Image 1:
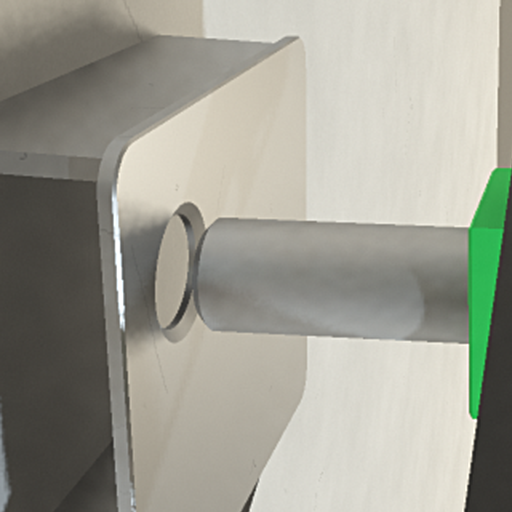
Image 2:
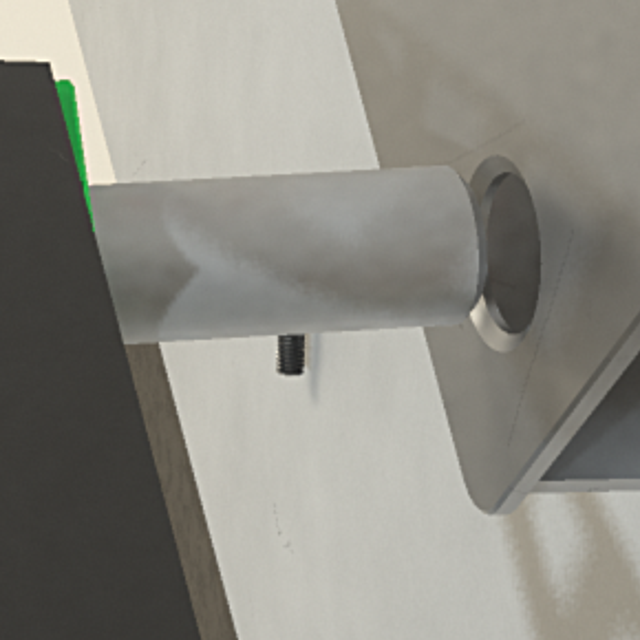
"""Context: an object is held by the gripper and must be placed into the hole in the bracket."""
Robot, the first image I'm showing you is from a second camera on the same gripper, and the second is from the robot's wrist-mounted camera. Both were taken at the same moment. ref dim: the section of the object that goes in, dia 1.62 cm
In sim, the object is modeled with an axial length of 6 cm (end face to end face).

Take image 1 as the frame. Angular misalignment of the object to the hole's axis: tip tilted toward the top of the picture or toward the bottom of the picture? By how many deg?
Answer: 2.2° down

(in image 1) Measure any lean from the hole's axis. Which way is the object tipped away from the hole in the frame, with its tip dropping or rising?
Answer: dropping

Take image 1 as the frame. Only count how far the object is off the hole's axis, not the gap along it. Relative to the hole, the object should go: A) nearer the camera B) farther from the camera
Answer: A

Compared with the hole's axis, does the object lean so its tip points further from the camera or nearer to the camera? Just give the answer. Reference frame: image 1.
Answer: further

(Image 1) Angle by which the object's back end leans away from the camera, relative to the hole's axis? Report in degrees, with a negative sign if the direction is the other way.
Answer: -2.1

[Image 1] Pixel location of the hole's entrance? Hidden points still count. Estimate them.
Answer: [183, 272]

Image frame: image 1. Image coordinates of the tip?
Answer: [210, 273]

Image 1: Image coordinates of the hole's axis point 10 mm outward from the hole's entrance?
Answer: [252, 278]

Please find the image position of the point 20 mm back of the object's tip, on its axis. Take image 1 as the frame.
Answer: [348, 280]

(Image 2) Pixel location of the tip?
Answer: [461, 244]

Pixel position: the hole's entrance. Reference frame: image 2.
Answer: [497, 253]

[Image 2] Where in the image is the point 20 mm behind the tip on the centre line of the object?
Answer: [266, 255]

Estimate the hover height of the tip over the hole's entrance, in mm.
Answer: 3.6

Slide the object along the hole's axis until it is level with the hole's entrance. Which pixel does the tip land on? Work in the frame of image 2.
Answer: [496, 243]

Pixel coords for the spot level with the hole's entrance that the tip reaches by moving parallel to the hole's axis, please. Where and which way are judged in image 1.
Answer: [185, 271]

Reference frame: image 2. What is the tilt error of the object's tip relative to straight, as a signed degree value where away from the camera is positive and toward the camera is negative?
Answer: -1.7°

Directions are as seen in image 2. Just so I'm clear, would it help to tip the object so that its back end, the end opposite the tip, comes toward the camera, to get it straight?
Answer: Yes

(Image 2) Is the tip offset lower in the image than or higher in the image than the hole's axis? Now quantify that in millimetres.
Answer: 1.0 mm higher

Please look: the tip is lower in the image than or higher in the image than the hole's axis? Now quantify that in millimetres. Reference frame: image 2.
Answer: 1.0 mm higher
